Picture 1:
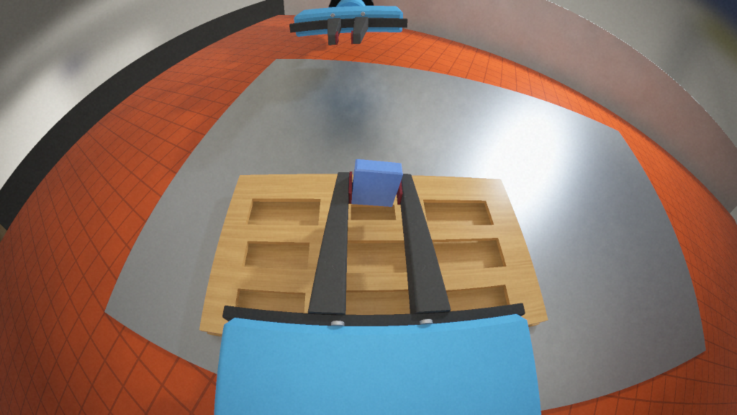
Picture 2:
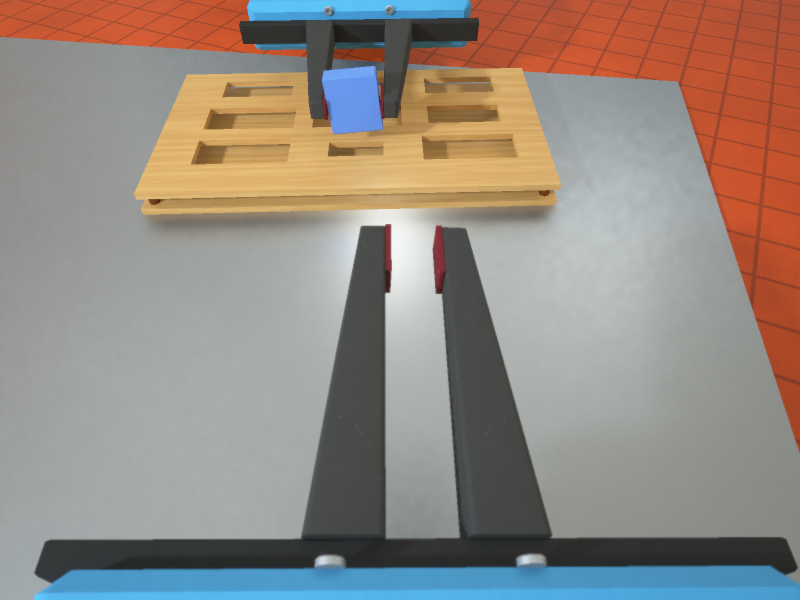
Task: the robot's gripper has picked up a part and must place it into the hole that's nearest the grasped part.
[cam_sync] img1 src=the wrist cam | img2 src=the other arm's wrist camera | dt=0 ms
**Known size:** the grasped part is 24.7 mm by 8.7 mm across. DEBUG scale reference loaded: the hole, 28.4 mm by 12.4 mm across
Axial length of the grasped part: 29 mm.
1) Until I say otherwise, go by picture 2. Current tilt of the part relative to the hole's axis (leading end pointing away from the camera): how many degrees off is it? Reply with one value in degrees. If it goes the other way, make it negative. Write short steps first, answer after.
Leading end at (358, 128)
20 mm back along its center line: (352, 90)
If it were straight, that would be at (355, 90)
The difference has a component of 0.2 px away from the camera
At about 1.09 px/mm, that's 0.2 / 1.09 = 0.2 mm
Its top leans asin(0.2 / 20) = 1° that way, so its leading end points toward the camera
=> -1
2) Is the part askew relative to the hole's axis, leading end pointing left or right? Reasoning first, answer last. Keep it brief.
Leading end at (358, 128)
20 mm back along its center line: (352, 90)
If it were straight, that would be at (355, 90)
The difference has a component of 3.5 px left
At about 2.12 px/mm, that's 3.5 / 2.12 = 1.7 mm
Its top leans asin(1.7 / 20) = 5° that way, so its leading end points right
=> Right
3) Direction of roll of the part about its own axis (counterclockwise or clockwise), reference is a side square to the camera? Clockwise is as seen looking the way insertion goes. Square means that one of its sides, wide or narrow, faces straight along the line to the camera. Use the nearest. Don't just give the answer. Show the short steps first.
Across its leading end, its midline runs from (335, 130) to (381, 126)
Square to the camera, that would run from (335, 131) to (381, 124)
So it's rolled about 7° clockwise
=> Clockwise
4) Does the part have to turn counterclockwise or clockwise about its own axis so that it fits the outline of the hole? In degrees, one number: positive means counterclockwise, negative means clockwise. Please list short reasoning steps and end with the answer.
Across its leading end, its midline runs from (335, 130) to (381, 126)
Matched to the hole, that would run from (335, 130) to (381, 125)
So it's rolled about 1° clockwise
=> 1
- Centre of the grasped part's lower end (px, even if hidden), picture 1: (371, 200)
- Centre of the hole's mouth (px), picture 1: (373, 212)
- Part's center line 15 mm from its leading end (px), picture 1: (375, 183)
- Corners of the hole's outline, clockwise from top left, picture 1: (351, 204), (394, 204), (396, 220), (350, 220)
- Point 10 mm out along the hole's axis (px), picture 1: (374, 202)
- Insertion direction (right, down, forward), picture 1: [-0.05, 0.60, 0.80]
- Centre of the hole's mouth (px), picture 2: (356, 148)
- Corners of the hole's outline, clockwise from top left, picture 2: (329, 142), (383, 141), (383, 155), (327, 156)
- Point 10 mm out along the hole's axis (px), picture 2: (354, 131)
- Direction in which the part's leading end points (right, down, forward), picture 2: [0.09, 0.65, 0.75]
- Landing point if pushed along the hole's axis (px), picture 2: (359, 148)
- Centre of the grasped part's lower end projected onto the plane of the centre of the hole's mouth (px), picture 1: (370, 211)
